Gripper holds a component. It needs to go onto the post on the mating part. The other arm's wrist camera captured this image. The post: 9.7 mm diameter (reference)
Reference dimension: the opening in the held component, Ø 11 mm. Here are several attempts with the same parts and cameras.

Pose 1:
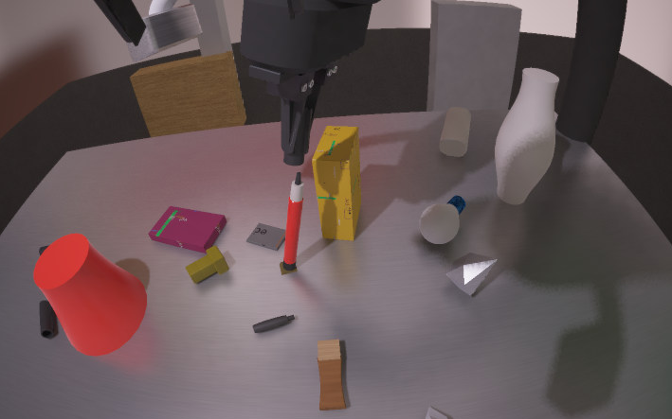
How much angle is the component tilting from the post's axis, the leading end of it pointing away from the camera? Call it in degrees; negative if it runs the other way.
-7
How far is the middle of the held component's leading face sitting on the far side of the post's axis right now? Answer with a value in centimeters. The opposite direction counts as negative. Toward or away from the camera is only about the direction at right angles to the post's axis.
-0.07
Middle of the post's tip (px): (298, 173)
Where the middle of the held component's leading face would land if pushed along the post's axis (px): (292, 172)
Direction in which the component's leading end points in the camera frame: [-0.11, 0.88, 0.46]

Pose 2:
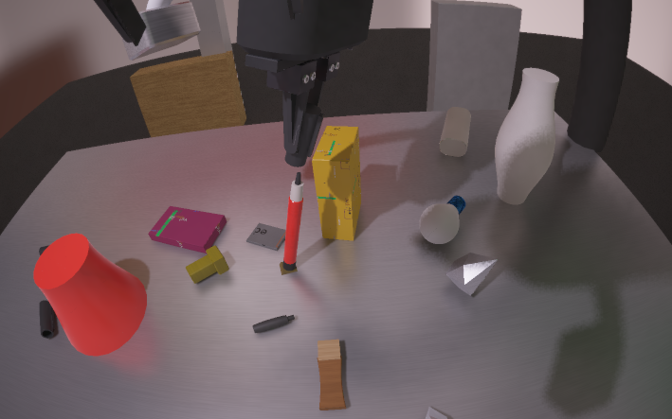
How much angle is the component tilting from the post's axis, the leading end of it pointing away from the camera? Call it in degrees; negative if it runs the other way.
+4
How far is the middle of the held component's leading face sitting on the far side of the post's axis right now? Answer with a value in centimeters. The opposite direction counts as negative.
-0.80
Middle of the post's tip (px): (298, 173)
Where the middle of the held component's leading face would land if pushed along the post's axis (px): (293, 178)
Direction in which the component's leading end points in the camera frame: [-0.28, 0.74, 0.61]

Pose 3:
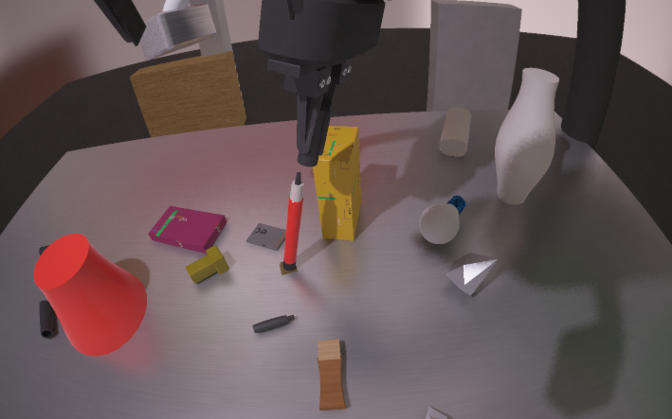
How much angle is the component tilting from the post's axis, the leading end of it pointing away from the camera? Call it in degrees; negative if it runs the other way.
-5
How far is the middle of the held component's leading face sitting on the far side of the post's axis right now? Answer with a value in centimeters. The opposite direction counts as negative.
-0.21
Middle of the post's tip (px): (298, 173)
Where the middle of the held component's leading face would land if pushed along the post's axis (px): (305, 175)
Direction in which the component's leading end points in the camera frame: [-0.19, 0.85, 0.49]

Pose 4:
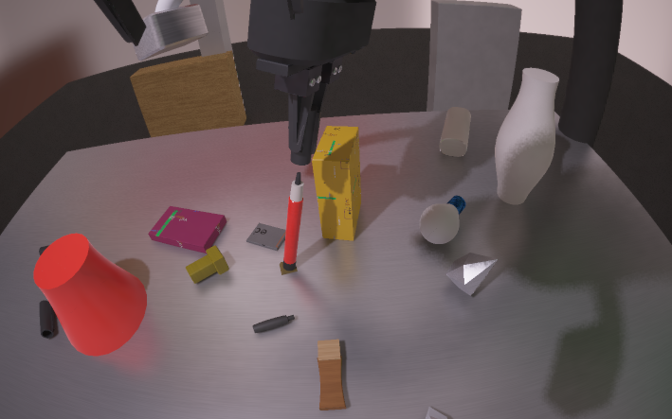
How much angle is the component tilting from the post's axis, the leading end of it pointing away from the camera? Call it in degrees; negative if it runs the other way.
0
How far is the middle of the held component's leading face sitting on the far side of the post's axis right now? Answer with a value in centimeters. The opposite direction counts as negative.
0.00
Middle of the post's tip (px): (298, 173)
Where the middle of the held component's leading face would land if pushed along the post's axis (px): (298, 173)
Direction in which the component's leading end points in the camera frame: [-0.15, 0.81, 0.57]

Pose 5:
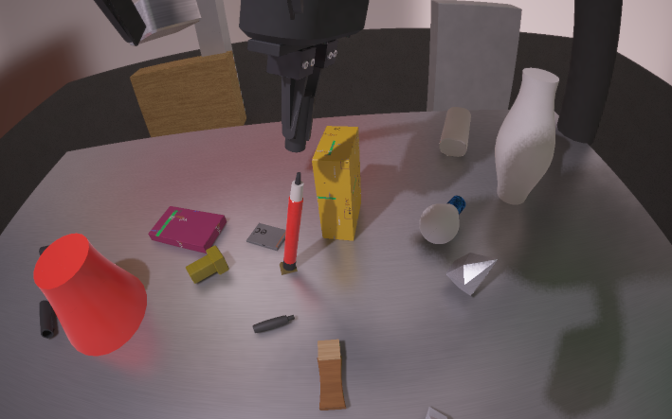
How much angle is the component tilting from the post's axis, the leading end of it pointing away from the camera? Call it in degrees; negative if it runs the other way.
+3
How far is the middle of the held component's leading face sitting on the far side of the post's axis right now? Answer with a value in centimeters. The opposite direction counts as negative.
+0.02
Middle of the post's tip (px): (298, 173)
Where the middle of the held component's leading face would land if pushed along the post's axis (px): (292, 172)
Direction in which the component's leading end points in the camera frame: [-0.15, 0.78, 0.60]

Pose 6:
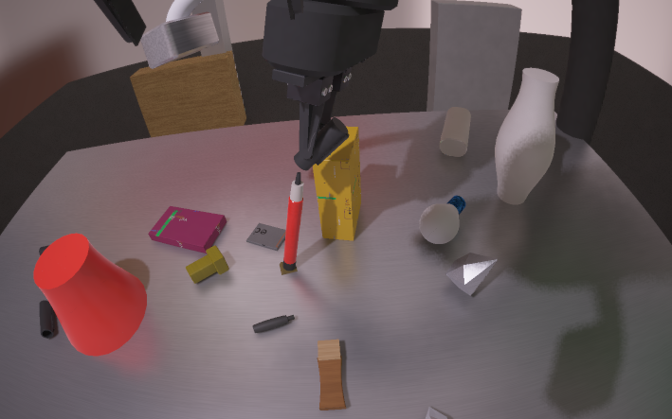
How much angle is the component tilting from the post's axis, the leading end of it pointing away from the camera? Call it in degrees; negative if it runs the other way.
+3
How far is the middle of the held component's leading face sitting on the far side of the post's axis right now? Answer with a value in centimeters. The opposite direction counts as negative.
+0.31
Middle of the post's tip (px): (298, 173)
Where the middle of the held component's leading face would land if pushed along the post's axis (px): (300, 170)
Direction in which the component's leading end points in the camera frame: [-0.68, 0.59, 0.45]

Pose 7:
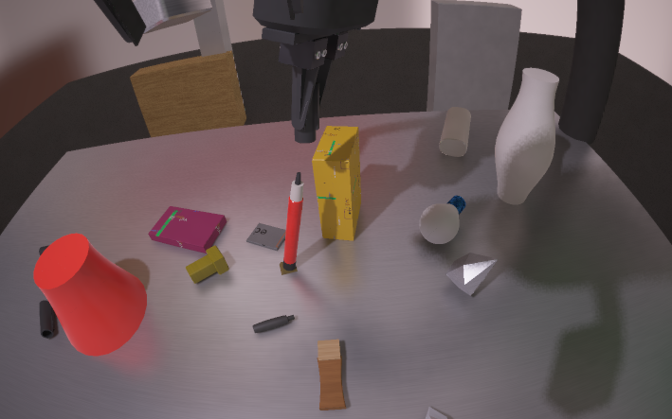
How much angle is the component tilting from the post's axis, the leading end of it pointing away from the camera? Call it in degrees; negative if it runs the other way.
-8
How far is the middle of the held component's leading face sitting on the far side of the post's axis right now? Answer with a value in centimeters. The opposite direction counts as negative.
+0.07
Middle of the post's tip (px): (298, 173)
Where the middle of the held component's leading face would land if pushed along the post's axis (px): (301, 172)
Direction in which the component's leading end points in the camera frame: [-0.01, 0.89, 0.46]

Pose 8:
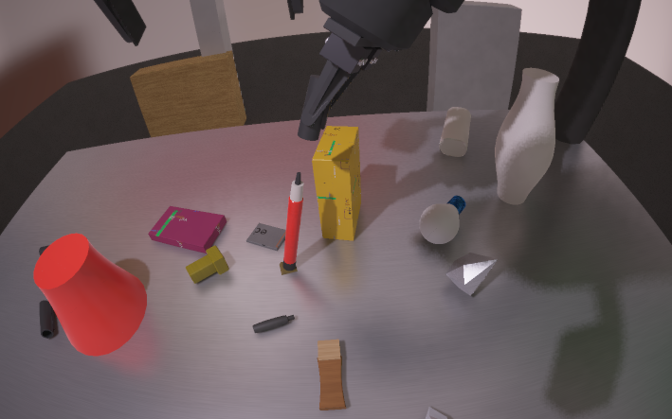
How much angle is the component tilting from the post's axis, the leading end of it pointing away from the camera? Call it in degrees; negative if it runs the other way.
-9
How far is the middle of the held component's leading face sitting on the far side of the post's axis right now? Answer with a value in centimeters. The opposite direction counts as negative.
-0.26
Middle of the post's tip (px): (298, 173)
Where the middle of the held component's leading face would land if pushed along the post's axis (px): (302, 175)
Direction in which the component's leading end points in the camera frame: [-0.24, 0.87, 0.42]
